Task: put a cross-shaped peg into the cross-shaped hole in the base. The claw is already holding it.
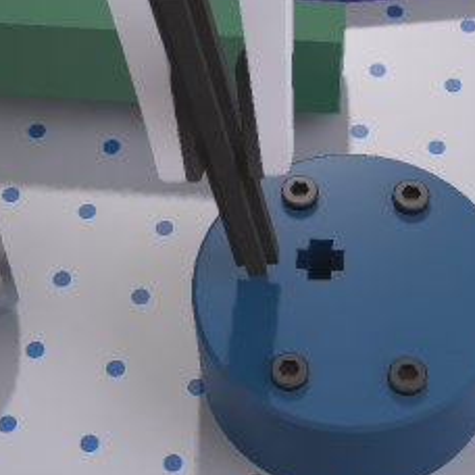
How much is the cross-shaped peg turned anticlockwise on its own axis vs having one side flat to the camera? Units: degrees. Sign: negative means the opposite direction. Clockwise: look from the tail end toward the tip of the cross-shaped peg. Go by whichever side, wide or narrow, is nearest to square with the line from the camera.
-16
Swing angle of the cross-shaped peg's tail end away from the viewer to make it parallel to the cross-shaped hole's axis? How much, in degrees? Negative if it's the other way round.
0
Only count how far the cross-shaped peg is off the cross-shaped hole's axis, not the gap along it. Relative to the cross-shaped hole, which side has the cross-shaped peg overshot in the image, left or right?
Left
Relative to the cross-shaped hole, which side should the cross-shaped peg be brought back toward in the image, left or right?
Right
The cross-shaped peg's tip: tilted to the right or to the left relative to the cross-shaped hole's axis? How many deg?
Right, 7°
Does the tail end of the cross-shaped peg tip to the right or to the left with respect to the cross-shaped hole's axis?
Left
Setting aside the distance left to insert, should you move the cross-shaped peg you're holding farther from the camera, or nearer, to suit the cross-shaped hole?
Farther
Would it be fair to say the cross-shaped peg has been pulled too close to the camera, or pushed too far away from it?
pulled
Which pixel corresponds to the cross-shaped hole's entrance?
[320, 259]
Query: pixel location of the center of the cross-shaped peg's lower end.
[258, 257]
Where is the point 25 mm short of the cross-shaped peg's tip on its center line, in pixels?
[233, 178]
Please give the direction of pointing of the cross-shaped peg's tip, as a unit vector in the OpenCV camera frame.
[0.14, 0.48, 0.87]
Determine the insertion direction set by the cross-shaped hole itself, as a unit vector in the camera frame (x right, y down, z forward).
[0.01, 0.48, 0.88]
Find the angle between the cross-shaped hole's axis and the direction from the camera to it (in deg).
31°
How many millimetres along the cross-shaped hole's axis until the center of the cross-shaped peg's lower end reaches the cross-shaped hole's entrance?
3.6 mm
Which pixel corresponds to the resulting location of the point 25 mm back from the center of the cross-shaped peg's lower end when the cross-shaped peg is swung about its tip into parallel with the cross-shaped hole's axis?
[253, 178]
